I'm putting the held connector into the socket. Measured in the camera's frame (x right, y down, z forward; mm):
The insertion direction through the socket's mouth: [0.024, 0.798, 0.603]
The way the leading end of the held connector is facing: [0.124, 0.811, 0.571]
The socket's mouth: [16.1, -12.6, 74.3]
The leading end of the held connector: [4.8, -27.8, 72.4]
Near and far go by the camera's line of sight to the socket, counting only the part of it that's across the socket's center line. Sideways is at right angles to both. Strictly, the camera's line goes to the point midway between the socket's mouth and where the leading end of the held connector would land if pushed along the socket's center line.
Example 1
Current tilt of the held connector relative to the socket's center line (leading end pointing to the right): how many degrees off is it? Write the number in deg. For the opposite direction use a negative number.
6

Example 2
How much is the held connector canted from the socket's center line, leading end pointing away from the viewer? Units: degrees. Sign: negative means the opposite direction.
-1

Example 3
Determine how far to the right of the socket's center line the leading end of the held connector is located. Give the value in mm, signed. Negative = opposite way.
-12

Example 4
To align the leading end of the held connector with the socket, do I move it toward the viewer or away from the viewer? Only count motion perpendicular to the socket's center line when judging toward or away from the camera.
toward
